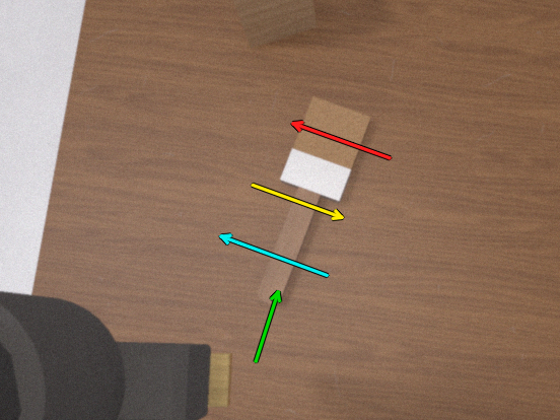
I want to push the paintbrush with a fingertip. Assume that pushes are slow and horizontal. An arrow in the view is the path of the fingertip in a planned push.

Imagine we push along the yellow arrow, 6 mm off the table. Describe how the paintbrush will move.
It slides, and turns counterclockwise by about 35° (seen from above).

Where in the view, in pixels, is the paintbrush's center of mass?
(312, 185)
